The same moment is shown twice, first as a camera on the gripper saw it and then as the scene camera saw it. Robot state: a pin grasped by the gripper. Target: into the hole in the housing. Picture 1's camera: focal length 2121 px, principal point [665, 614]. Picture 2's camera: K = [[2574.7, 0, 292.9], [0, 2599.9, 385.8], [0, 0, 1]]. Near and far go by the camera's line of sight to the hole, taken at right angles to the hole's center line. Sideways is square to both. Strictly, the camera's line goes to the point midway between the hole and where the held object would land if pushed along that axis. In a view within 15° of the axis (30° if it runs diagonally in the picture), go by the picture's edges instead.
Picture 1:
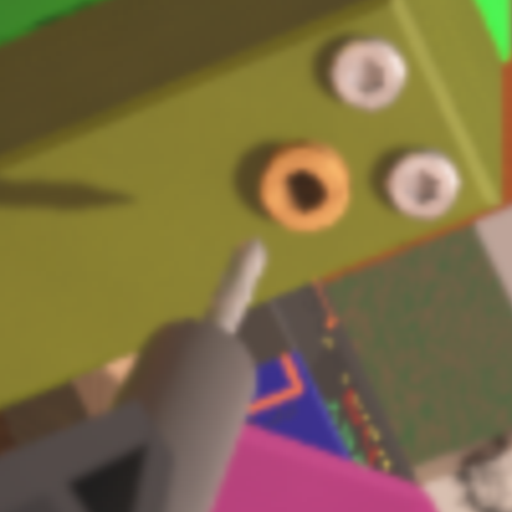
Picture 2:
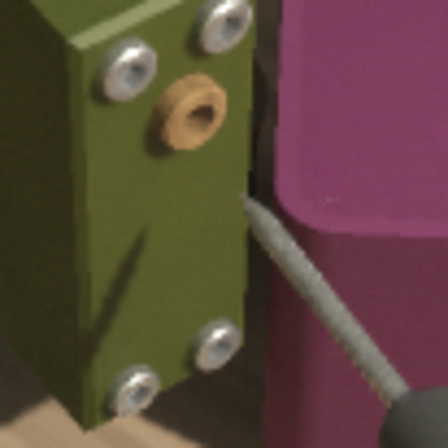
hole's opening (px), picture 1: [303, 191]
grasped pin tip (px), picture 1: [255, 240]
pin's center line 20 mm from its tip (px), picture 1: [221, 316]
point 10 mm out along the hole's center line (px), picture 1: [294, 235]
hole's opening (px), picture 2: [197, 121]
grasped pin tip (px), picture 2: [240, 195]
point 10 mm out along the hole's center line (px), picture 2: [256, 182]
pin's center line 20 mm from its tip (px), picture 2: [344, 329]
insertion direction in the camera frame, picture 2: [-0.60, -0.64, 0.48]
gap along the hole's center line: 7.6 mm
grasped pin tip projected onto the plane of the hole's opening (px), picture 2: [197, 149]
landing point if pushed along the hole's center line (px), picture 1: [263, 207]
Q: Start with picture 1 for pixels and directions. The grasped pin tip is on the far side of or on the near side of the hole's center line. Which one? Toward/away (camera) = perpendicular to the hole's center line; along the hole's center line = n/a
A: far side
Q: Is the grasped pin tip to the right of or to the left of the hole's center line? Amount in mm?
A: 3.1 mm left
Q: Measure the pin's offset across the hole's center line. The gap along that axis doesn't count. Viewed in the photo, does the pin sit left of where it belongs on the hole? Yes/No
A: Yes
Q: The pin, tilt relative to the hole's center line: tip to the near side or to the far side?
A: far side
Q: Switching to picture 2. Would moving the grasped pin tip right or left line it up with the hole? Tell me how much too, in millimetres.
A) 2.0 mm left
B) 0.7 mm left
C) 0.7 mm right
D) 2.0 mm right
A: D
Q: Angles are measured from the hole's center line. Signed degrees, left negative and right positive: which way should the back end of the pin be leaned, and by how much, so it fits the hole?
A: +4.8°
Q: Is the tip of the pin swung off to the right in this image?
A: Yes.
